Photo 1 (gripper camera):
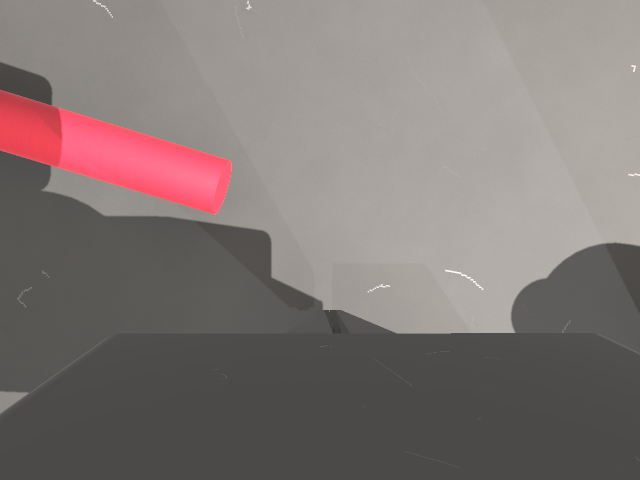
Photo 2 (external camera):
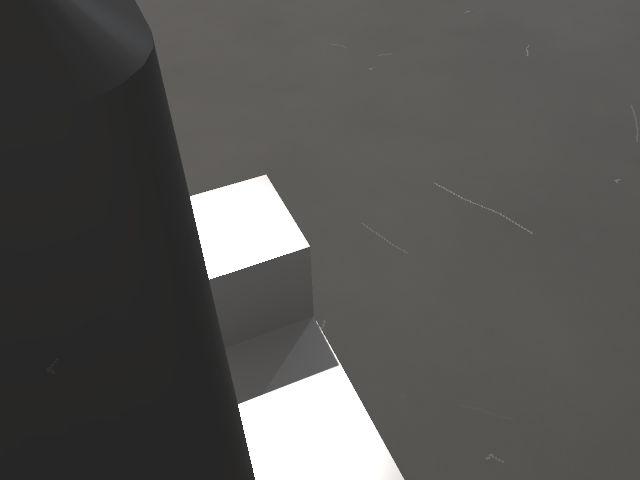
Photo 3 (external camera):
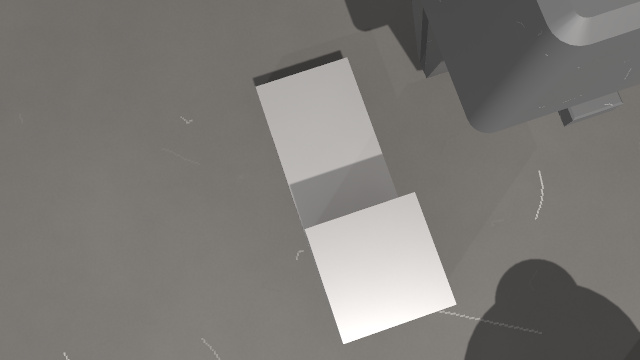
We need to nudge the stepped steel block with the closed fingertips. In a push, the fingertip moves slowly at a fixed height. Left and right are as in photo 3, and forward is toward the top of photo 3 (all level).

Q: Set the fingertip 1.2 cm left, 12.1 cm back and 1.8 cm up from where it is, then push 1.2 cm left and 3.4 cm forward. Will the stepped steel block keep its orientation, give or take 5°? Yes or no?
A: Yes
